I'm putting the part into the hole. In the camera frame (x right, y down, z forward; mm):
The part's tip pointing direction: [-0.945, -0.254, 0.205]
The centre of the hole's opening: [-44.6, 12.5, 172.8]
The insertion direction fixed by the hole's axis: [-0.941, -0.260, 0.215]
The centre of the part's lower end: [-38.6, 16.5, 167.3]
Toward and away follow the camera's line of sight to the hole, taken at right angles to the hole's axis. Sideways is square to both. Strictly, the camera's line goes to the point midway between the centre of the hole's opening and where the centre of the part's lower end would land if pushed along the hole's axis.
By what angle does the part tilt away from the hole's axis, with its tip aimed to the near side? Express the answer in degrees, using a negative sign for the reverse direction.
1
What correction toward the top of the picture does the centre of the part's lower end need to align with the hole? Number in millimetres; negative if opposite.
3
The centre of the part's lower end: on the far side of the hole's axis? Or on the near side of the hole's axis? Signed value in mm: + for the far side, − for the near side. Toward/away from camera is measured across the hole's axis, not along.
-4
